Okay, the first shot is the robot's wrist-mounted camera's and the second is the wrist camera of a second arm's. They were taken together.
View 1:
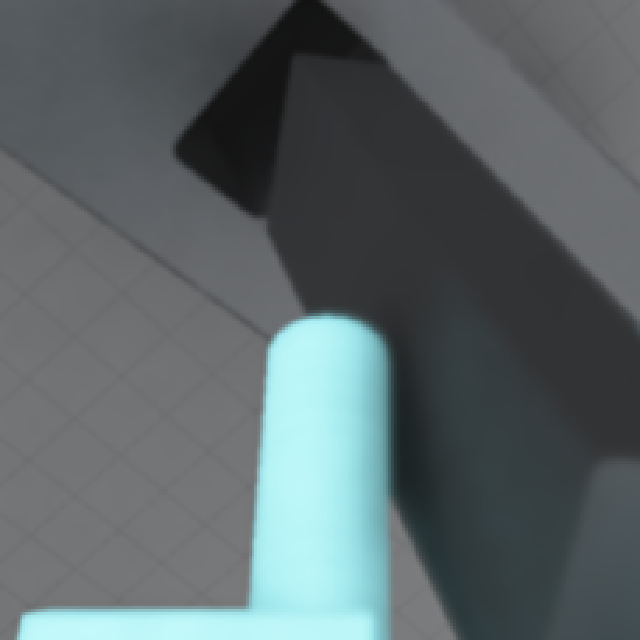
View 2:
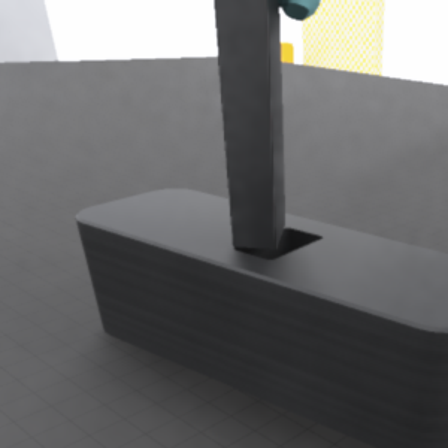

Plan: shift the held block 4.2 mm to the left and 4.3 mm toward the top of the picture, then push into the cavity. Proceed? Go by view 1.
Not yet. Roll the held block 32° clockwise, as seen from its tail end. Then make that move, and guide it straight in.

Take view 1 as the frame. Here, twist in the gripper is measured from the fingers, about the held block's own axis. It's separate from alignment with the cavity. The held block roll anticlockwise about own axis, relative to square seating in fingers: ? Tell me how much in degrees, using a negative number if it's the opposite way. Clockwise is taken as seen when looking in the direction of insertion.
-11

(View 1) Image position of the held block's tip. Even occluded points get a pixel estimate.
(328, 152)

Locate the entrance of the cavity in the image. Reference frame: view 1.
(282, 109)

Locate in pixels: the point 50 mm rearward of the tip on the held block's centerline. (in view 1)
(483, 382)

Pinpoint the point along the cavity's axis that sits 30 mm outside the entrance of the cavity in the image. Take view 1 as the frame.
(360, 227)

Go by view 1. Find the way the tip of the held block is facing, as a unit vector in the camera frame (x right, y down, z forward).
[-0.23, -0.45, 0.86]

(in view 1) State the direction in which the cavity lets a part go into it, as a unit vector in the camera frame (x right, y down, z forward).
[-0.26, -0.47, 0.84]

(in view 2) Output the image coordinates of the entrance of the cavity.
(279, 242)

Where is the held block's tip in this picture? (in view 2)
(260, 234)

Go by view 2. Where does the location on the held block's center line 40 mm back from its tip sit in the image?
(250, 38)

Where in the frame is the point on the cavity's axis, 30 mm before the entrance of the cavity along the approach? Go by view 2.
(271, 100)

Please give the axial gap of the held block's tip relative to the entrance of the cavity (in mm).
0.6 mm

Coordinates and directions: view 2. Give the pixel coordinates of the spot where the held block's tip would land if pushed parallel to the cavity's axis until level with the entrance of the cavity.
(260, 237)

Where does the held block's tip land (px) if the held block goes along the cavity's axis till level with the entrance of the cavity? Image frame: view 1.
(327, 149)

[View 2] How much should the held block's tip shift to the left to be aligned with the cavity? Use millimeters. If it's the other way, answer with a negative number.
-4.4

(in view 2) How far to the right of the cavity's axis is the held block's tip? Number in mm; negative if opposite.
-4.4

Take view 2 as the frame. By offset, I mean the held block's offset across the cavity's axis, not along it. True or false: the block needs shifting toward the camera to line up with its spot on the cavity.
True

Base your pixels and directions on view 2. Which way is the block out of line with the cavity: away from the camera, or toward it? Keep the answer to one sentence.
It is out of line away from the camera.
